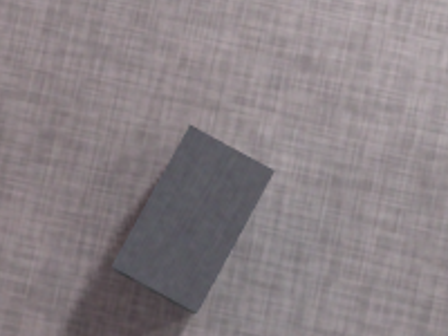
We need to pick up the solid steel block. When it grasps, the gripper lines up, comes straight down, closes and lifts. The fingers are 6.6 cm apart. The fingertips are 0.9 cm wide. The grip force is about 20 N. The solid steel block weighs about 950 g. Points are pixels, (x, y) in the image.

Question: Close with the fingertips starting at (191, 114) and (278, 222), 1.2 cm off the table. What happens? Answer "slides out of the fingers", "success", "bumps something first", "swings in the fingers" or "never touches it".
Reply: slides out of the fingers
